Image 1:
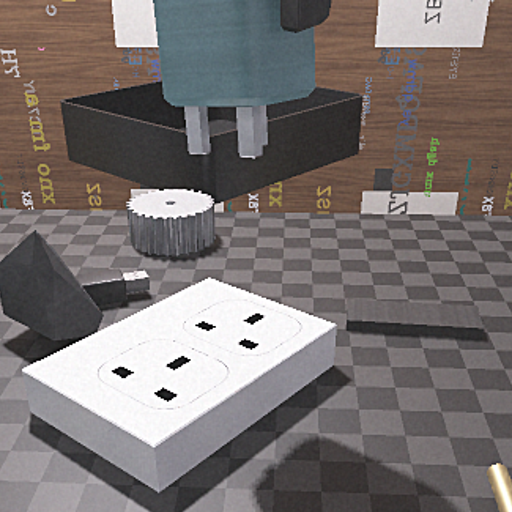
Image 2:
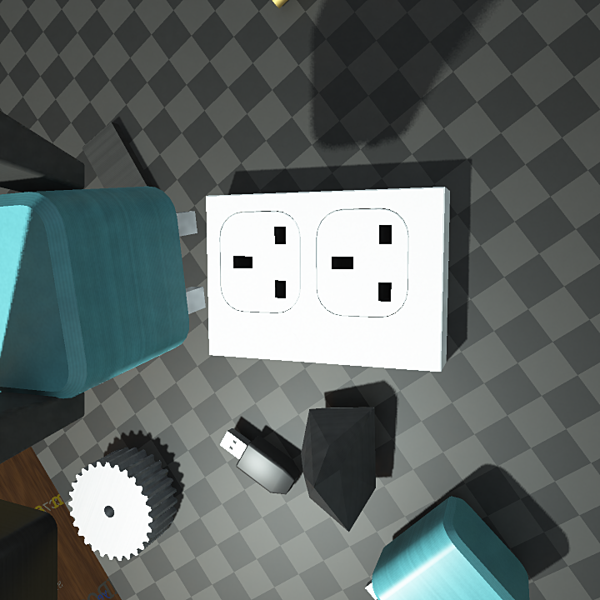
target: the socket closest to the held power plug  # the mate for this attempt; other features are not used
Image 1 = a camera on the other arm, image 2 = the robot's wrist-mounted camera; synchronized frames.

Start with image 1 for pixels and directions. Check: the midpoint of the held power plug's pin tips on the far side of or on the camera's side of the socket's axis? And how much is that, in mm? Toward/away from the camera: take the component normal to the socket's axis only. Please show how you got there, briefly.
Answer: Image 1: tip at (242, 150), socket at (242, 325)
Image 2: tip at (168, 260), socket at (259, 262)
Let g be the gap along the axis, d the offset away from image 1's camera, and s the offset to the right in image 1
s ≈ 1.0 mm
In image 1 it looks 58.9 mm out along the axis: 0.87 g + 0.48 d = 58.9
In image 2 it looks -2.6 mm across the axis (down is positive): 0.59 d - 0.81 s = -2.6
Solving: g = 69.4 mm, d = -3.0 mm
So: 3.0 mm to the camera's side

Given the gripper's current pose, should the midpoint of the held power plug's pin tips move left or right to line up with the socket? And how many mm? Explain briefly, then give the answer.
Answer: Tip at (242, 150), socket at (242, 325)
Gap along the axis ≈ 69.0 mm
Pushed straight in, it lands at (244, 329)
Its miss has a component of 2.5 px right
Scale that way ≈ 2.54 px/mm
Offset = 2.5 / 2.54 = 1.0 mm
So: 1.0 mm left

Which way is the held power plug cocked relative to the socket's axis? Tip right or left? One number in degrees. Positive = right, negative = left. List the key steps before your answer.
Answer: Tip at (242, 150)
30 mm back along its center line: (236, 52)
If it were straight, that would be at (241, 53)
The difference has a component of 5.4 px left
At about 3.17 px/mm, that's 5.4 / 3.17 = 1.7 mm
Its back end leans asin(1.7 / 30) = 3° that way, so its tip points right
So: 3

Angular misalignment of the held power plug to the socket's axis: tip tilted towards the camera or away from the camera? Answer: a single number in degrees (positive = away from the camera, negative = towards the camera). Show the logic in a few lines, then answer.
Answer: If it were straight, the held power plug would be seen about 75° from end-on
It's seen about 81° from end-on
Its back end leans 81 - 75 = 6° away from the camera, so its tip points towards the camera
So: -6
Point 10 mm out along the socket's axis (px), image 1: (241, 303)
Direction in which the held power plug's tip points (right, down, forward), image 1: [0.07, 0.89, 0.45]
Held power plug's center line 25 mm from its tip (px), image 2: (111, 274)
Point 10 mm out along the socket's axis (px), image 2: (248, 263)
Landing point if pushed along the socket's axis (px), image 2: (262, 255)

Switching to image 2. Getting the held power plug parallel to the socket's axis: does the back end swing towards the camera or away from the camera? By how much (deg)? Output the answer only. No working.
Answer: 3 degrees towards

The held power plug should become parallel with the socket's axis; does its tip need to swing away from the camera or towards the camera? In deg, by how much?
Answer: 3 degrees away
